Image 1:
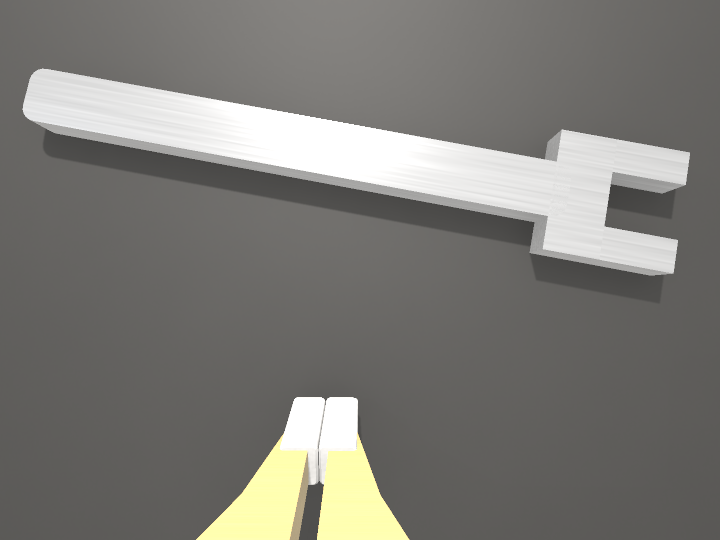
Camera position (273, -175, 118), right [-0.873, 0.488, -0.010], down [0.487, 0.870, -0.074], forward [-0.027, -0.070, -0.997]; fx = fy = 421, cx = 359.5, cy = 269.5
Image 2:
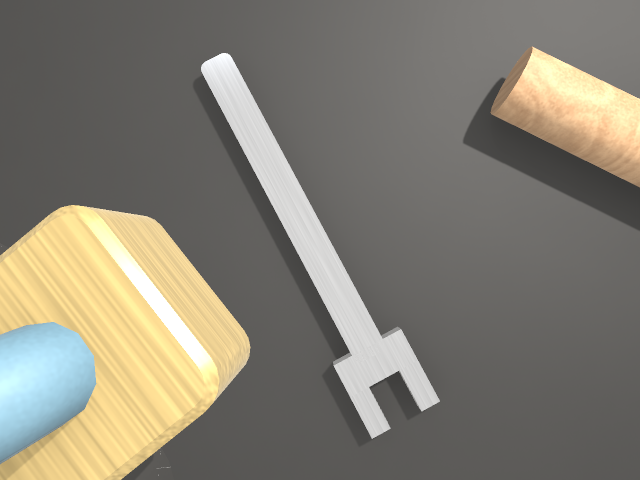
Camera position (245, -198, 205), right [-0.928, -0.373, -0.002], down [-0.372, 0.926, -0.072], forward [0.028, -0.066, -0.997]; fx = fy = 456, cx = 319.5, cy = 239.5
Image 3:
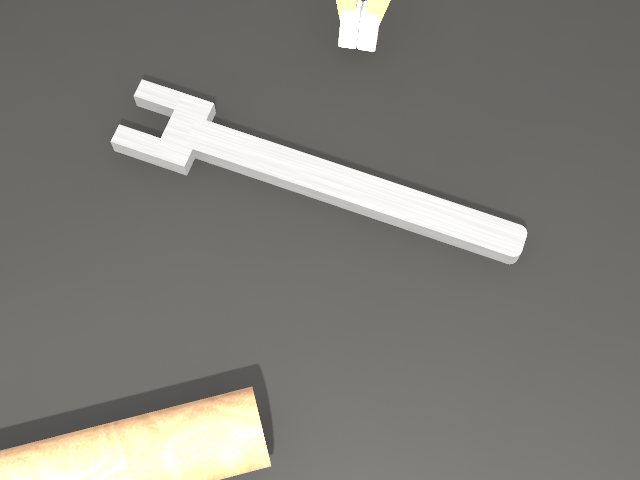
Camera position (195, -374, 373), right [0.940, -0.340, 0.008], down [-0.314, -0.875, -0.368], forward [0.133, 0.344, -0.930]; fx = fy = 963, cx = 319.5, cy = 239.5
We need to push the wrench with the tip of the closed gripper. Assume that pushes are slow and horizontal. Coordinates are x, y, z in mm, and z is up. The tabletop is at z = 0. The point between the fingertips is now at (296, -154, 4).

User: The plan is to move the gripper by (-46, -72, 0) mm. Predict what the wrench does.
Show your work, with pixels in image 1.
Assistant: The push goes from (326, 414) to (345, 100).
In image 1, it goes mostly up.
The center of mass is at (377, 162).
The push's line passes left of the center of mass.
Pushing up, left of the center of mass, turns it clockwise.
Answer: It slides, and turns clockwise by about 15° (seen from above).
